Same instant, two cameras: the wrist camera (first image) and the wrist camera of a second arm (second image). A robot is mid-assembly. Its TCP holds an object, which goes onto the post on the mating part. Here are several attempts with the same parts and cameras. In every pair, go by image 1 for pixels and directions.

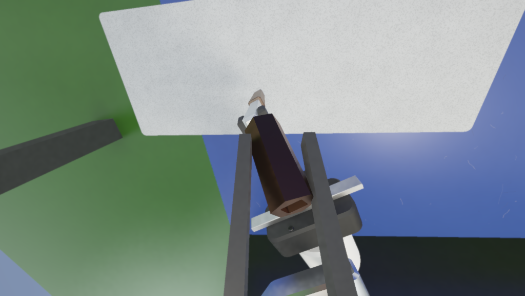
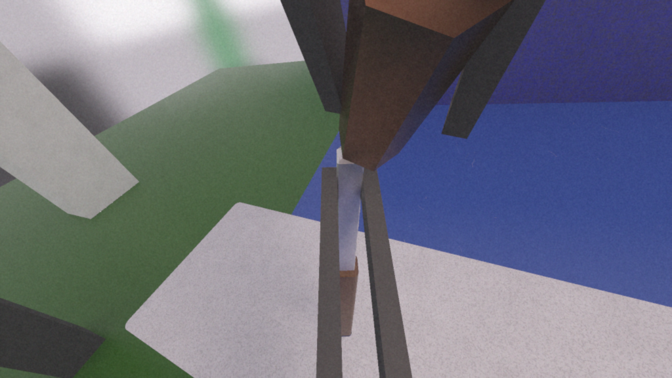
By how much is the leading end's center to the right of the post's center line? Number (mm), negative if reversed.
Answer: 6.3

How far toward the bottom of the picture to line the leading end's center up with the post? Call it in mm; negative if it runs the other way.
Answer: -0.1

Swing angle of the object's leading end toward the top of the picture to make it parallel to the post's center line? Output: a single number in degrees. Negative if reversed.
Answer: -29.0

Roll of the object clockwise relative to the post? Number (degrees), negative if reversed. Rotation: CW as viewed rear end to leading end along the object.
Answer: -5.9

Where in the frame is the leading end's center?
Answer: (262, 126)

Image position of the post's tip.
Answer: (252, 124)

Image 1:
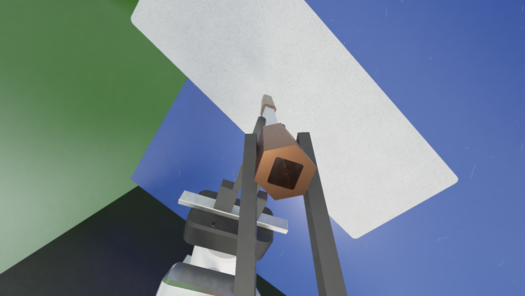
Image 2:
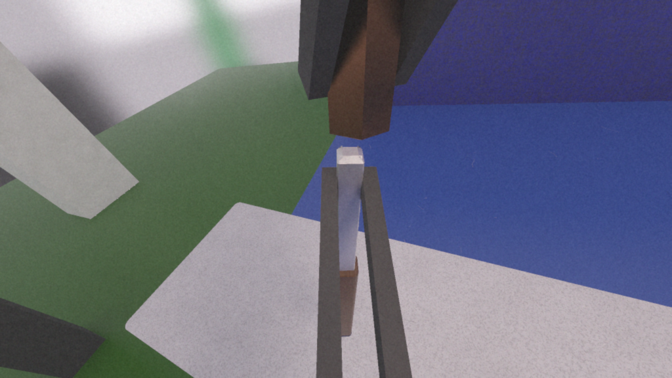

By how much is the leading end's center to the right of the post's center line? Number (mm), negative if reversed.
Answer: 1.8

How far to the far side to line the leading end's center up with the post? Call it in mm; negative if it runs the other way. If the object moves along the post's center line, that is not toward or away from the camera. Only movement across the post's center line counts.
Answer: -1.0

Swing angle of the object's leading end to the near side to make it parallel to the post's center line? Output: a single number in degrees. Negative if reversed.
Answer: 4.9

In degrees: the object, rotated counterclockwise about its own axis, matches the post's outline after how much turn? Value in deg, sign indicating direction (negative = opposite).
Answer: -1.7

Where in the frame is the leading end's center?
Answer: (274, 139)

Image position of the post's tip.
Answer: (271, 133)

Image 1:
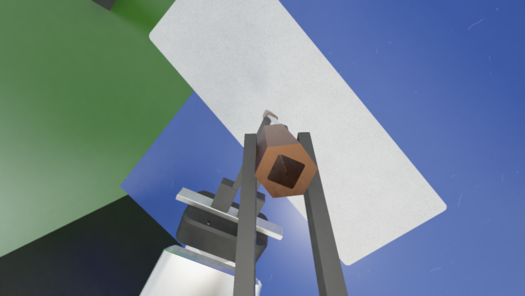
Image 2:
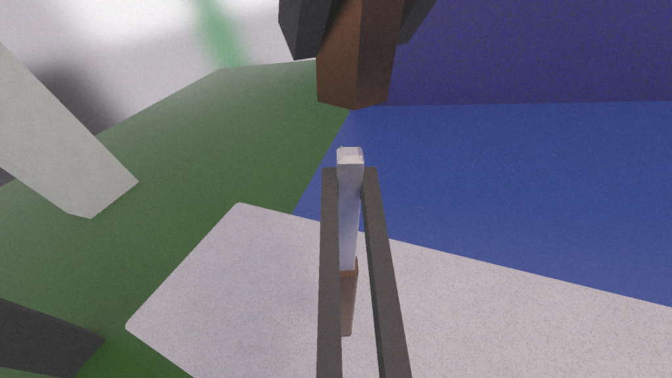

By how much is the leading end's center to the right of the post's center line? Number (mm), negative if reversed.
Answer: -2.2

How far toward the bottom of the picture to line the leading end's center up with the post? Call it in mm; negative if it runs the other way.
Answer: -2.9

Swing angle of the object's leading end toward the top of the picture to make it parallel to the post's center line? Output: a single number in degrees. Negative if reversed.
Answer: -1.6

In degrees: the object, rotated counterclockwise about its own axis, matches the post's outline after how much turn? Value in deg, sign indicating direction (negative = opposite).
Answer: -0.9

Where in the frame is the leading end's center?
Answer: (274, 139)

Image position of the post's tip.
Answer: (275, 130)

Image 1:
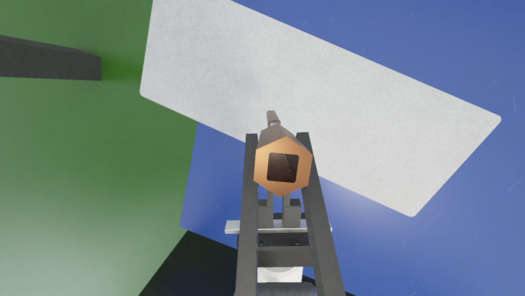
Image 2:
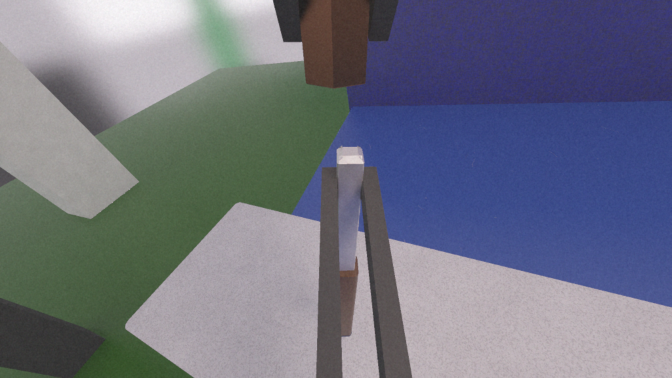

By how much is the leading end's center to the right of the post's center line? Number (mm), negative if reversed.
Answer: -1.8

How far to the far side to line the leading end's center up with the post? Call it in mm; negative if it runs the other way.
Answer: 11.1

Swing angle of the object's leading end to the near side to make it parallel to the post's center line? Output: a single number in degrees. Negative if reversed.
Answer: 4.7

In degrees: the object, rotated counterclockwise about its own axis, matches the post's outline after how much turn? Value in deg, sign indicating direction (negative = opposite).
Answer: 6.6

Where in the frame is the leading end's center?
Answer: (275, 140)

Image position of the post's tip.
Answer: (280, 147)

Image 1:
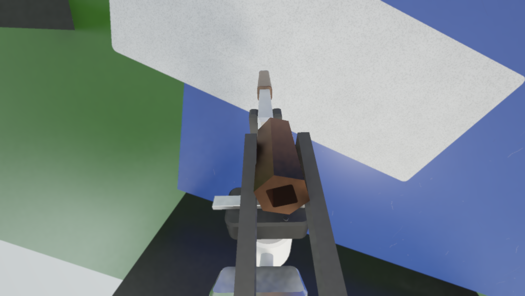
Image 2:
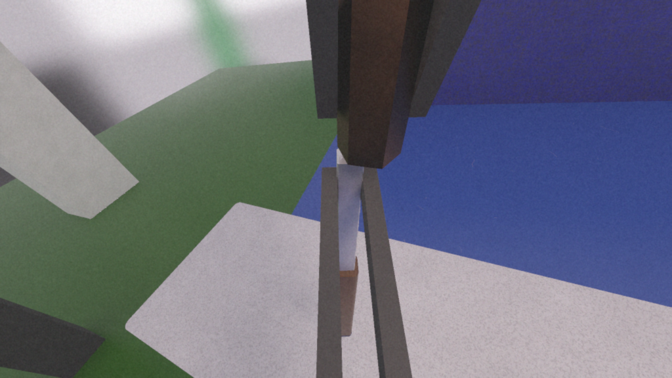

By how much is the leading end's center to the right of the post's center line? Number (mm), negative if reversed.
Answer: 5.5

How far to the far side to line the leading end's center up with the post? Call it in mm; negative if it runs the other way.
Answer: -3.9

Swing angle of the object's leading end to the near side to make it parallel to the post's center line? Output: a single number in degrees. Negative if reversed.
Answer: -2.4

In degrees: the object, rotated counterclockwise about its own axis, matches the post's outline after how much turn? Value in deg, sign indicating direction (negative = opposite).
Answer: -16.8

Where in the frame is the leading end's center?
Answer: (275, 133)

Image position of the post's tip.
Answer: (265, 126)
